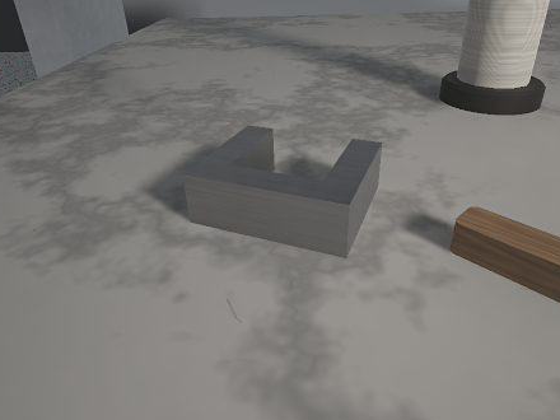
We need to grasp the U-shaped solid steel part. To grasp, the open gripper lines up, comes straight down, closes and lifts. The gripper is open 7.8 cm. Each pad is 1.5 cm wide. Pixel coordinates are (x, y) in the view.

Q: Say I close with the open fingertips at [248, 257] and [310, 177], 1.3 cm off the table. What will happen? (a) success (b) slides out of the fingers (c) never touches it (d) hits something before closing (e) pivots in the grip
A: a
